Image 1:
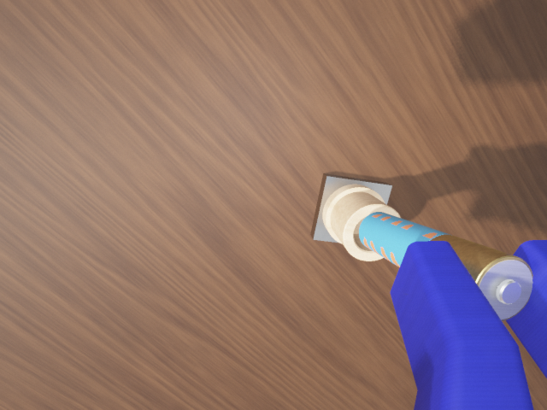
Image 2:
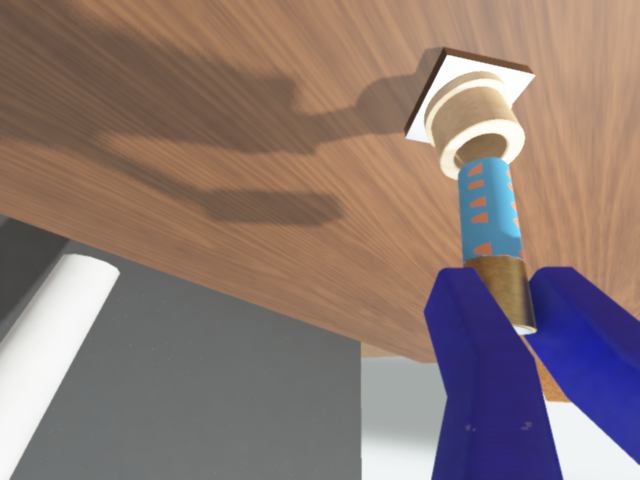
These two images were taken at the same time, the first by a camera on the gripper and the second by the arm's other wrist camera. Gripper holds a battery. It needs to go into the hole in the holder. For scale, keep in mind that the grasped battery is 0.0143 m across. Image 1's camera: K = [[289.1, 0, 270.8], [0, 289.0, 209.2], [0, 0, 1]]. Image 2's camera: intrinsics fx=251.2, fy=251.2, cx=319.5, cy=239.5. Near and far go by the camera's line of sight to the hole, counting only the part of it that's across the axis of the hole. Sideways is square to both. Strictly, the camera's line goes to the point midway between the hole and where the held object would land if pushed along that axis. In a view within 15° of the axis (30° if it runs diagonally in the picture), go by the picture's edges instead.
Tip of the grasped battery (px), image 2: (481, 172)
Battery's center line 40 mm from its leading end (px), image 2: (495, 290)
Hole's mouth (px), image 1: (373, 234)
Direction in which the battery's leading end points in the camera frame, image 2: [0.17, -0.90, 0.41]
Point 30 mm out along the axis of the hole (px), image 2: (509, 228)

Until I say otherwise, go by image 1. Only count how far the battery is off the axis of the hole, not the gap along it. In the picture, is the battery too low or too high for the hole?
It's too high in the picture.
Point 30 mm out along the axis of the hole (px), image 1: (415, 273)
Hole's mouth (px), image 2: (479, 154)
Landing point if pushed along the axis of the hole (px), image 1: (371, 226)

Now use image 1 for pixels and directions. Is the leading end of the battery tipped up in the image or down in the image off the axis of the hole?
Down

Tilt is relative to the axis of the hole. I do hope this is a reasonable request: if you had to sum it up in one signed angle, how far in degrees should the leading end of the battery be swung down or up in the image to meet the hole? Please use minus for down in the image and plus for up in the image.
+10°

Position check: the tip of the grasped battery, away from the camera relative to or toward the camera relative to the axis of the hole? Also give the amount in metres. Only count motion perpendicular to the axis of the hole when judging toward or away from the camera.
Toward, 0.003 m

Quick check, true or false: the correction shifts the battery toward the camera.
False
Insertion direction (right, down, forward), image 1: [-0.07, -0.31, 0.95]
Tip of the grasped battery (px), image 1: (376, 230)
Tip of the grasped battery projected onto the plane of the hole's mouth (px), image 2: (478, 162)

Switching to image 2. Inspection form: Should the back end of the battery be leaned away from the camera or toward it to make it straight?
The back end should be leaned 2° toward the camera.

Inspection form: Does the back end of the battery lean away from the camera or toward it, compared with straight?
The back end leans 2° away from the camera.
